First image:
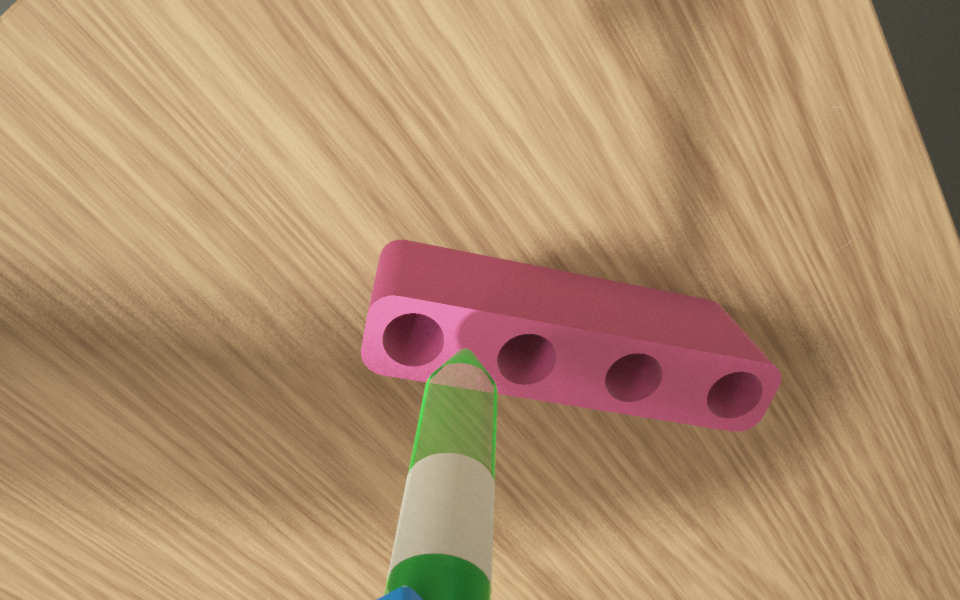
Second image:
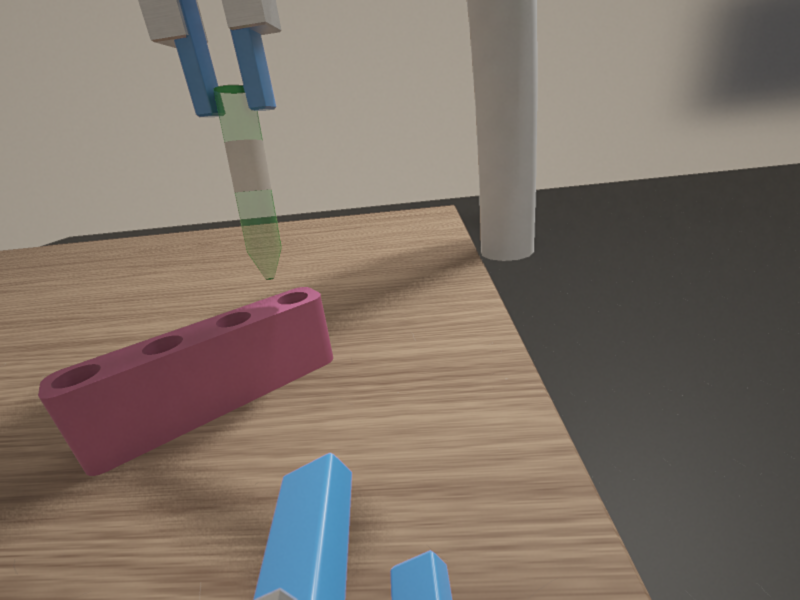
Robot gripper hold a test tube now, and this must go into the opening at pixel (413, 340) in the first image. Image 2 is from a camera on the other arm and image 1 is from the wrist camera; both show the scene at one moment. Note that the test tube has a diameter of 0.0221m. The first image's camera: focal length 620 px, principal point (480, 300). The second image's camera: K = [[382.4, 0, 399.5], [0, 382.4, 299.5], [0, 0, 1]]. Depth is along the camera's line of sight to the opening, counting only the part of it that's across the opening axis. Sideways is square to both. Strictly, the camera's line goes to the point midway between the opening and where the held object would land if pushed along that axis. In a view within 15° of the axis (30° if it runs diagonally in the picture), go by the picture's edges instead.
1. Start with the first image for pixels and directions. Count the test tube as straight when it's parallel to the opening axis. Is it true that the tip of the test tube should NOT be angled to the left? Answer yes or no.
no
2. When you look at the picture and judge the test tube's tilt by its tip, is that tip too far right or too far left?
The tip is too far right.
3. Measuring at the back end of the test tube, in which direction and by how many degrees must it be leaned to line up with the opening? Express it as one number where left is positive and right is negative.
-6.2°
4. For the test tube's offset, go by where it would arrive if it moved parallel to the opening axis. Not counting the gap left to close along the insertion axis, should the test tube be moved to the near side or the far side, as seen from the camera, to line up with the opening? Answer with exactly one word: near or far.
far
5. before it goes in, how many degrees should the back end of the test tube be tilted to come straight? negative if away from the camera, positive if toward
+3.5°
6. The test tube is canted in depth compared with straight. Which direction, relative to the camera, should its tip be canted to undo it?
Away from the camera
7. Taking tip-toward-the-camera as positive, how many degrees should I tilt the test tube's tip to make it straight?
-3.5 degrees
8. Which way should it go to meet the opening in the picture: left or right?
Left
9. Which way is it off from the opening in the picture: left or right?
Right
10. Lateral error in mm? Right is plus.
18.0 mm
